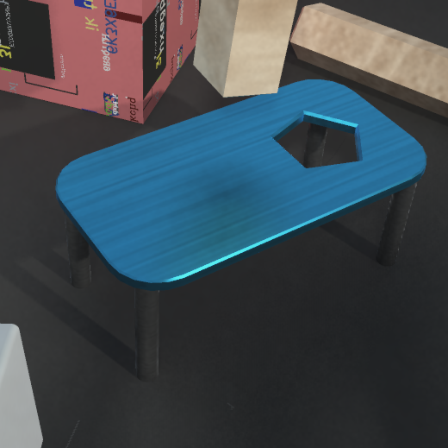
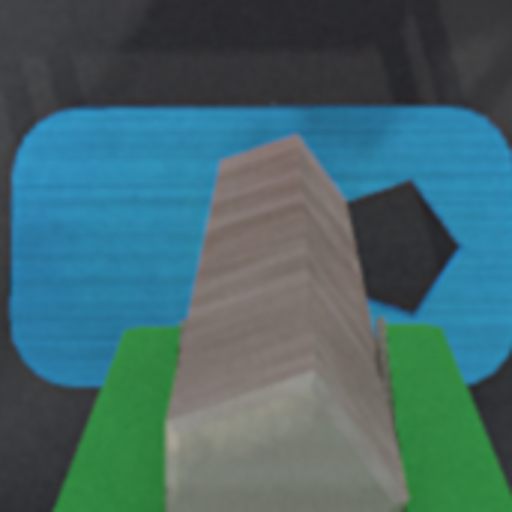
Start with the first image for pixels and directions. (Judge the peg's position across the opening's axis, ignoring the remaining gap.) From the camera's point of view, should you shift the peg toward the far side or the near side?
The far side

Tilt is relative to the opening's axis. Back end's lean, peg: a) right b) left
a

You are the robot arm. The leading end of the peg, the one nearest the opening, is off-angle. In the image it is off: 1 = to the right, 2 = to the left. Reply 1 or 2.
2

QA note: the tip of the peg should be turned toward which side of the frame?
Right

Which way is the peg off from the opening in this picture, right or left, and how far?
Left, 20 mm

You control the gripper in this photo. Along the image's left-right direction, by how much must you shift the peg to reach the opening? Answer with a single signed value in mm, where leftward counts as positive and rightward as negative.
-20 mm

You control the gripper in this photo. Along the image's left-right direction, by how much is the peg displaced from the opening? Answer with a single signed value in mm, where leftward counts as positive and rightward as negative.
+20 mm

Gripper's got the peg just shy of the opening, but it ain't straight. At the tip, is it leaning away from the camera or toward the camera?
Away

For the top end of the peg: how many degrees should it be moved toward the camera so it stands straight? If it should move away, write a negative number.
-4°

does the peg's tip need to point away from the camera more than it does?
no
